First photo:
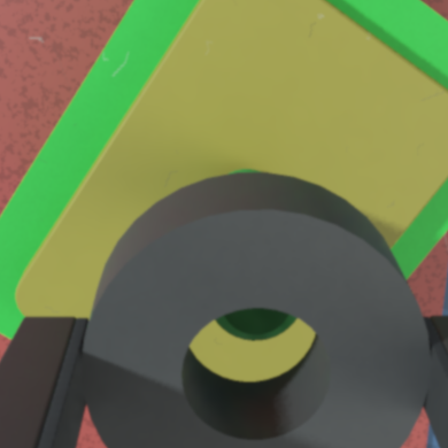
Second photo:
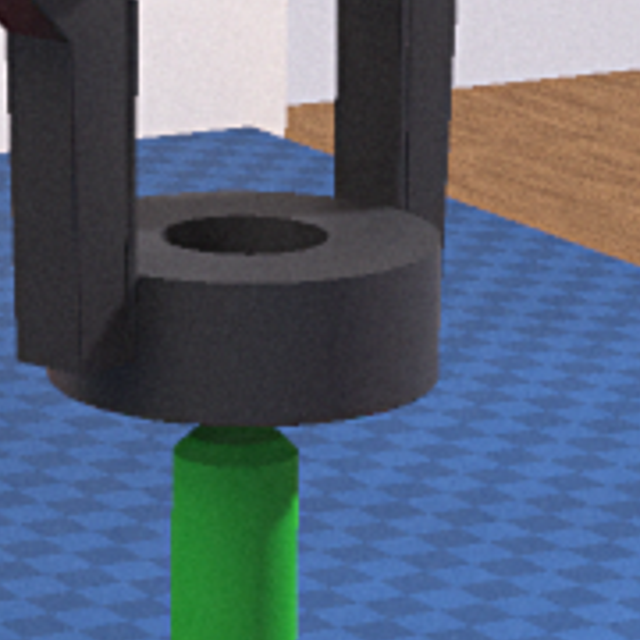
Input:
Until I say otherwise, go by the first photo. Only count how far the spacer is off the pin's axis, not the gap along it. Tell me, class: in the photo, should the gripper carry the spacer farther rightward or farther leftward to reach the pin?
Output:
It should carry it farther rightward.
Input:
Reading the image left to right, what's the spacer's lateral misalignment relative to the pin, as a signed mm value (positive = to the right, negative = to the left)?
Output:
-1 mm
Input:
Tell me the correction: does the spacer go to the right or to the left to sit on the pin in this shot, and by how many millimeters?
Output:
To the right, 1 millimeter
